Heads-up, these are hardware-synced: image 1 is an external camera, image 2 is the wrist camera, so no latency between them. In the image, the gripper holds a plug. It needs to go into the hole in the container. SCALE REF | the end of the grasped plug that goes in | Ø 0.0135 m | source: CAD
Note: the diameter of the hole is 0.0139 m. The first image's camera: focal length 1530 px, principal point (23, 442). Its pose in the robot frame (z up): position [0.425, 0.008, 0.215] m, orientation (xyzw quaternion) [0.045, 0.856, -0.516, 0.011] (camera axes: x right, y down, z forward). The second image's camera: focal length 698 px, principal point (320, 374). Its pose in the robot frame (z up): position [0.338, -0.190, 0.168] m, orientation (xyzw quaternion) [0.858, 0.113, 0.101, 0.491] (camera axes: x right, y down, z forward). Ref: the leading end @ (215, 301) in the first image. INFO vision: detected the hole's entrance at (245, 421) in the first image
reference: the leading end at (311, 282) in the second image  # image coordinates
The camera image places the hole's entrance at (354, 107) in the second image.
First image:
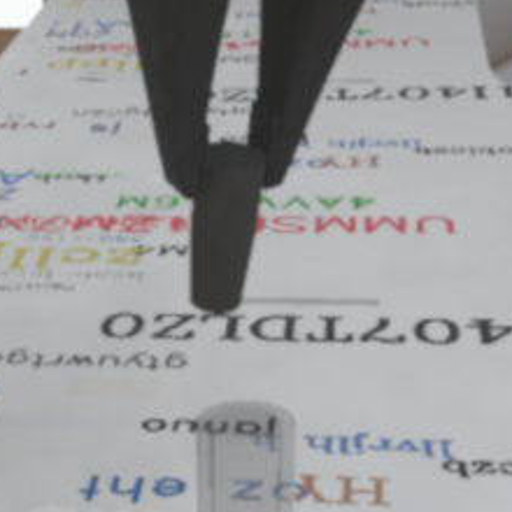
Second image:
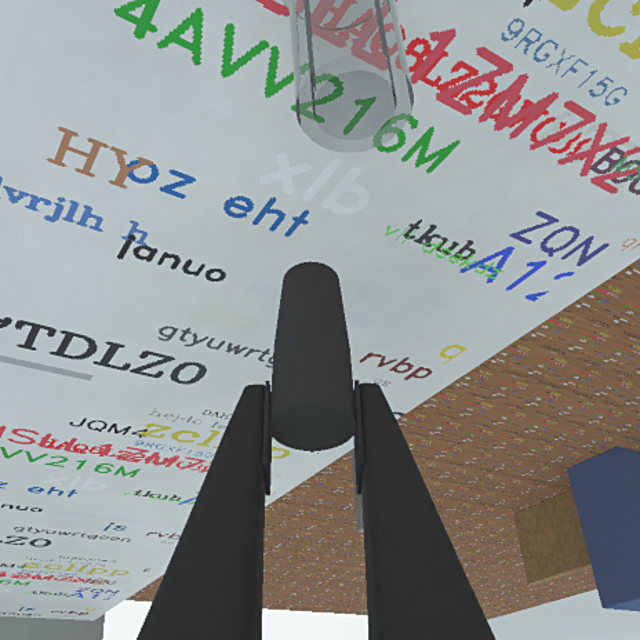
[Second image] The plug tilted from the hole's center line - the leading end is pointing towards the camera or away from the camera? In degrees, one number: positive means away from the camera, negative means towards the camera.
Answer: 8
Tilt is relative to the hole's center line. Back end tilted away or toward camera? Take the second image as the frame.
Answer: toward
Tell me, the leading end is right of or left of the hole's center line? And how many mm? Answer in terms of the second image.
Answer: Left, 10.7 mm
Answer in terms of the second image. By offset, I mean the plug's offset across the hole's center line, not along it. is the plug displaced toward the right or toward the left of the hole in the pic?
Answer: toward the left
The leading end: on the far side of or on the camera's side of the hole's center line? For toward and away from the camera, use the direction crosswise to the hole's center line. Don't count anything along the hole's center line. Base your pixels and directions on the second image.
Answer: Far side
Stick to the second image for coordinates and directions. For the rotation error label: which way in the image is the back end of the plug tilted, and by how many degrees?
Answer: Left, 2°
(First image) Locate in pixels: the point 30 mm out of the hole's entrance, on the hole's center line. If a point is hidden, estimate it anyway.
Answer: (246, 281)
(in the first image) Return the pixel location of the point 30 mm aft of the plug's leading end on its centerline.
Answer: (229, 170)
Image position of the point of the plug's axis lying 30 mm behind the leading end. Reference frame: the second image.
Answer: (312, 411)
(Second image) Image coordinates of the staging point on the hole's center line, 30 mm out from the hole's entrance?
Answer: (372, 247)
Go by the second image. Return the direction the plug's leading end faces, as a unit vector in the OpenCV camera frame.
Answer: [-0.02, -0.79, 0.61]
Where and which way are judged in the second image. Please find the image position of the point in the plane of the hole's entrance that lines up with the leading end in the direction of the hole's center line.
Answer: (307, 229)
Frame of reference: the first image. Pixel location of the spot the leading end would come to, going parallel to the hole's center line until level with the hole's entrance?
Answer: (215, 358)
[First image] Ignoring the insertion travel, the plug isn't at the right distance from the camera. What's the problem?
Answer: It's too far from the camera.
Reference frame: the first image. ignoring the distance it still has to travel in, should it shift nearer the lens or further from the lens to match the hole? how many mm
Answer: nearer the lens, 29.7 mm
